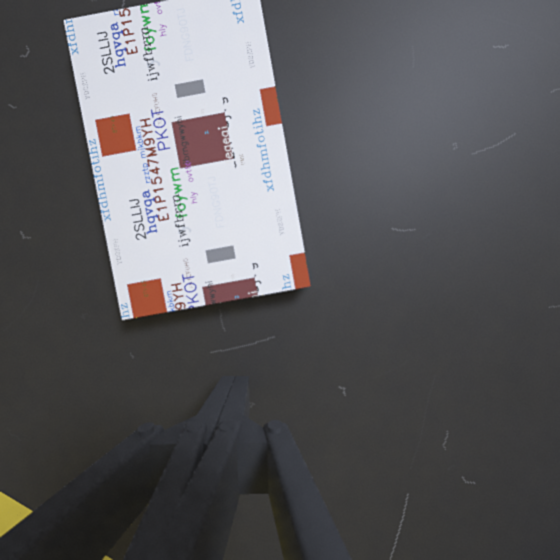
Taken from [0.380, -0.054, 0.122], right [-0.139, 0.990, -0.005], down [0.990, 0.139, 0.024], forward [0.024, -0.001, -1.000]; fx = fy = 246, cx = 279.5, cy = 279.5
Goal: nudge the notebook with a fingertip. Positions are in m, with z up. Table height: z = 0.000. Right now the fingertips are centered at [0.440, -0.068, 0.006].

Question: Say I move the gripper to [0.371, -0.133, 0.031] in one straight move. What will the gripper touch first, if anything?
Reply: Nothing
